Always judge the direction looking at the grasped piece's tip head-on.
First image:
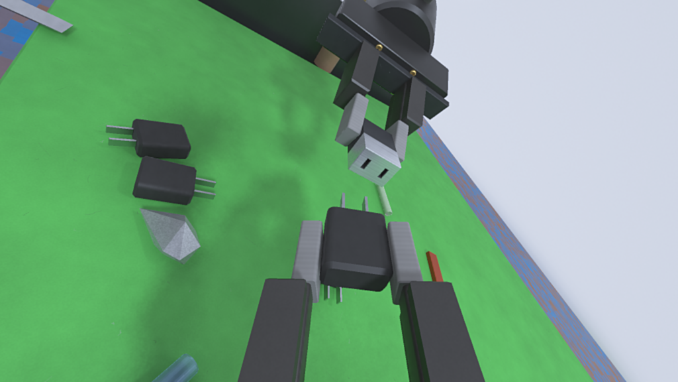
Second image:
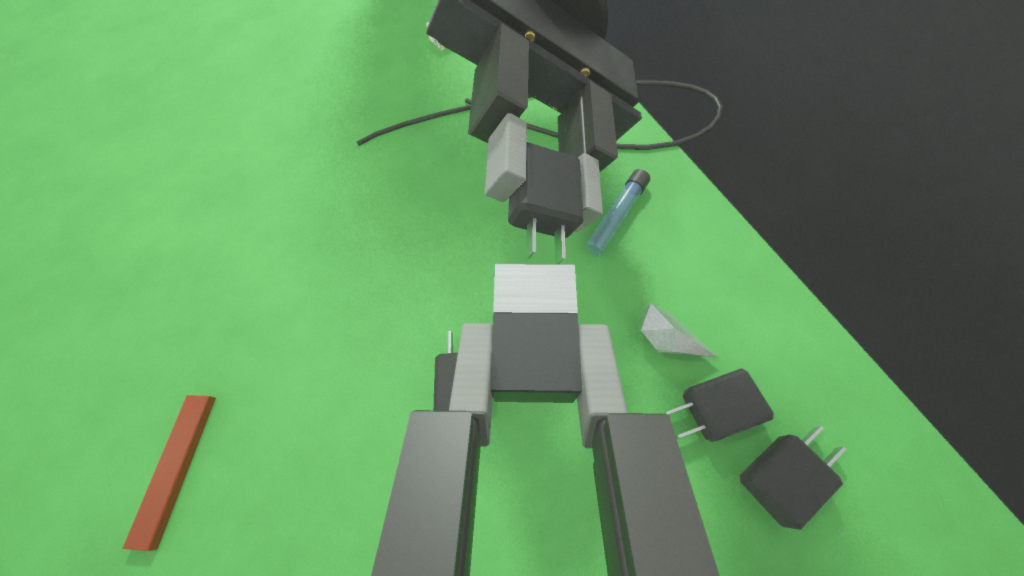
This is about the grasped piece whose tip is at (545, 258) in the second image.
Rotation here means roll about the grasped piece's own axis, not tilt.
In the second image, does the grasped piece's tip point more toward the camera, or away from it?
toward
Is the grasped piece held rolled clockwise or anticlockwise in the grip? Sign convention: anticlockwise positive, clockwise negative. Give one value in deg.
11
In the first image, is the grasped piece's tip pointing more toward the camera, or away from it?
away
